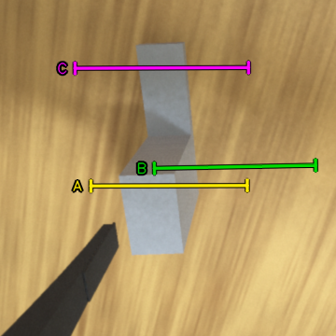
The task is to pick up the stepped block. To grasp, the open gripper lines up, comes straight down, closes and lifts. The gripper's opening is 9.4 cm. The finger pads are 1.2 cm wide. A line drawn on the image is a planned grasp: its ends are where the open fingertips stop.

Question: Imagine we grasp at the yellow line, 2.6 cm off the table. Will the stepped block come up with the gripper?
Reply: Yes
